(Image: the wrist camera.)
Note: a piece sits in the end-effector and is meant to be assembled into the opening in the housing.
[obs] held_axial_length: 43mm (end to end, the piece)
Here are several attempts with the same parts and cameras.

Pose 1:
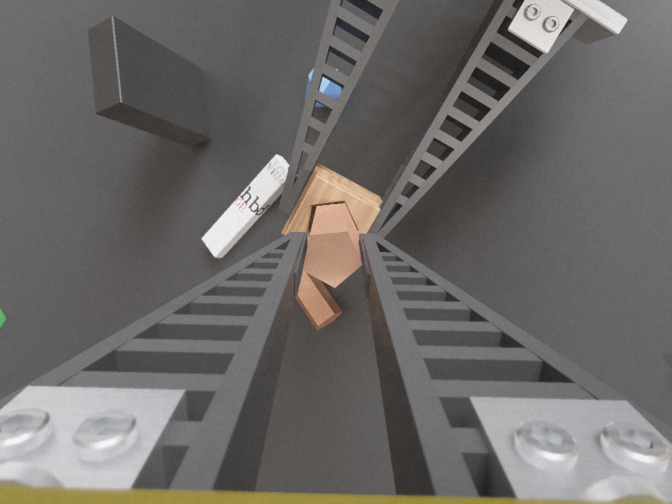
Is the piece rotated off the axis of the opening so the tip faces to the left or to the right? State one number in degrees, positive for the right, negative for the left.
0

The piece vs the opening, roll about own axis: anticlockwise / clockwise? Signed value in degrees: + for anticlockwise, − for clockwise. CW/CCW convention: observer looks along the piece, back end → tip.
-2
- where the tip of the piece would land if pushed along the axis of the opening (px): (333, 221)

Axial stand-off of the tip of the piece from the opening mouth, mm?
Unclear from nearly end-on: roughly 0 to 16 mm. A look from the side would help.

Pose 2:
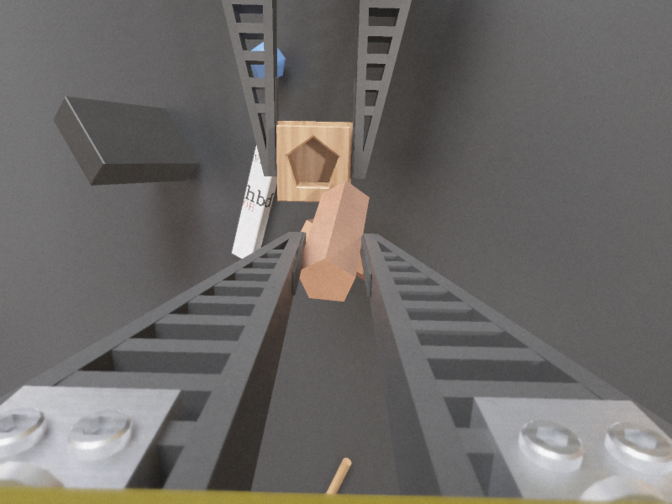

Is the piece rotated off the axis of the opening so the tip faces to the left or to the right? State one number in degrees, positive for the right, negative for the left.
8

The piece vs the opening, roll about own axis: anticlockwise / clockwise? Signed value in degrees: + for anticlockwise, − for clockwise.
0
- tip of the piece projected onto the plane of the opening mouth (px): (344, 196)

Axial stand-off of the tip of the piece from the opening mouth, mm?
Unclear from nearly end-on: roughly 7 to 25 mm. A look from the side would help.

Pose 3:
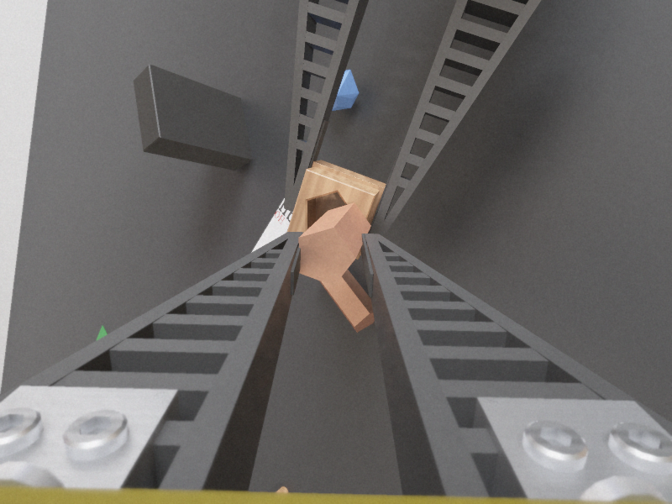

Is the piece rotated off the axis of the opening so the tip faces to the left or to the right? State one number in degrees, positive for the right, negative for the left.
-2

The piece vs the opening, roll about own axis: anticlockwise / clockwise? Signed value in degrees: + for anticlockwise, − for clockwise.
1
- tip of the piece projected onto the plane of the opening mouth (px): (347, 224)
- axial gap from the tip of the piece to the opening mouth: 1 mm

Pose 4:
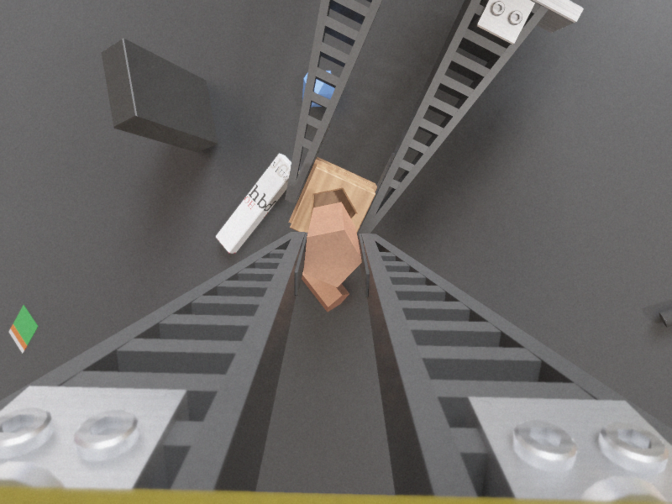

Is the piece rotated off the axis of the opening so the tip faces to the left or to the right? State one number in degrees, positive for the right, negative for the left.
0

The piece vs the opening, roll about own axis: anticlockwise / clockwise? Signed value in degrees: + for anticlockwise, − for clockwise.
0
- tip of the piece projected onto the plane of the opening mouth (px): (332, 210)

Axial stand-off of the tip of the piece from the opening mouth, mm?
Unclear from nearly end-on: roughly 19 to 39 mm. A look from the side would help.

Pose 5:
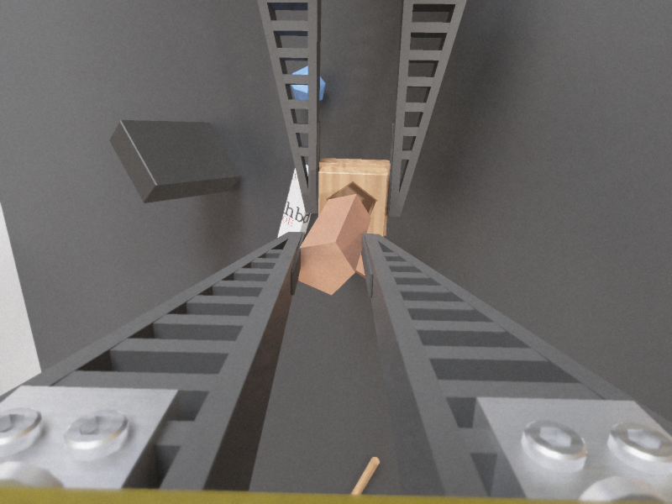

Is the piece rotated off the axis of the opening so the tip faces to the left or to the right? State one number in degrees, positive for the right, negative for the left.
6

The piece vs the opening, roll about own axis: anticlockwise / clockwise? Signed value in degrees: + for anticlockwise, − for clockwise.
-21
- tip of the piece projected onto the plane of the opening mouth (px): (349, 203)

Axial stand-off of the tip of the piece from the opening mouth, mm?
Unclear from nearly end-on: roughly 12 to 32 mm. A look from the side would help.

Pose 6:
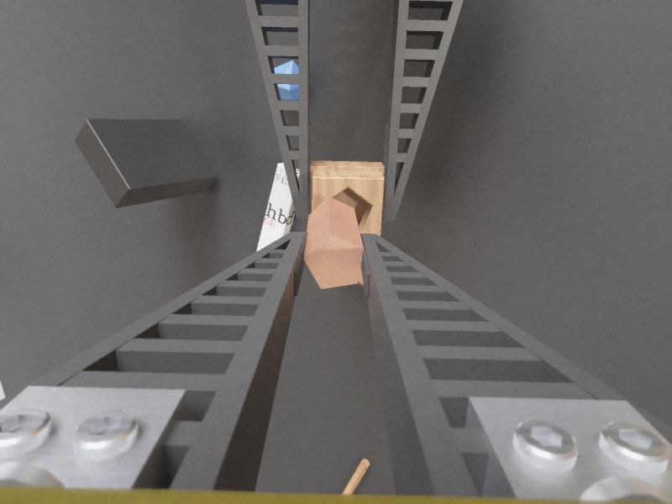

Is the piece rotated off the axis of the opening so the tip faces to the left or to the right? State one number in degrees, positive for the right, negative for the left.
-1

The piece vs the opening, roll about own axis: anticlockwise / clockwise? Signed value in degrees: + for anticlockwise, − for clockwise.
10
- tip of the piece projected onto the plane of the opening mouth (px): (332, 212)
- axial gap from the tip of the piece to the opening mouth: 10 mm

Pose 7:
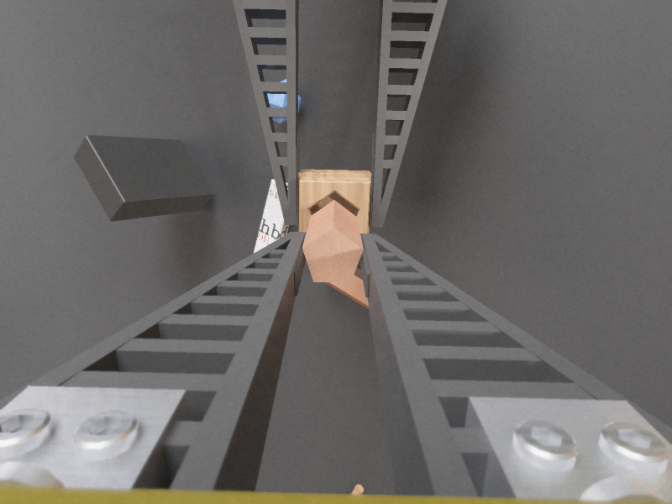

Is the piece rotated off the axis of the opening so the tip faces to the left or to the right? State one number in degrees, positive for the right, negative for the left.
0

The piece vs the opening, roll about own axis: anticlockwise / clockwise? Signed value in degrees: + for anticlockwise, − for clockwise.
0
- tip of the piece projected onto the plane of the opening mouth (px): (333, 217)

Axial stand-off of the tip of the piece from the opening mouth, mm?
Unclear from nearly end-on: roughly 5 to 23 mm. A look from the side would help.

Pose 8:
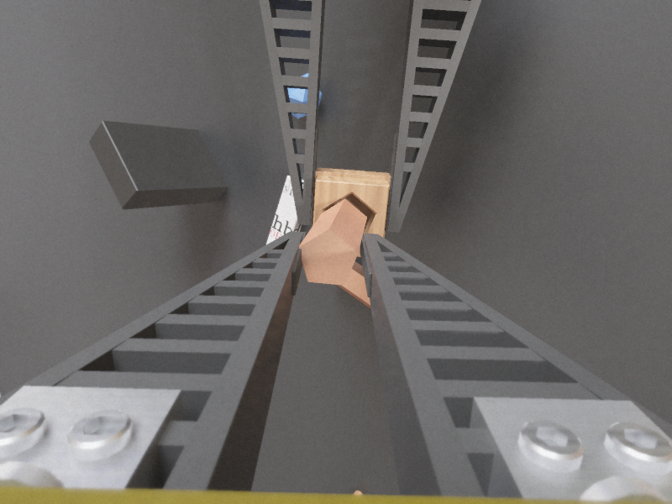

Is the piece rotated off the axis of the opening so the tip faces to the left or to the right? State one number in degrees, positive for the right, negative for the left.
5

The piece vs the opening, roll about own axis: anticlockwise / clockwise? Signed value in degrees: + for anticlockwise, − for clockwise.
1
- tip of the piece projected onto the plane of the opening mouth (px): (344, 220)

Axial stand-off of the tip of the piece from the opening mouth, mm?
Unclear from nearly end-on: roughly 0 to 17 mm. A look from the side would help.
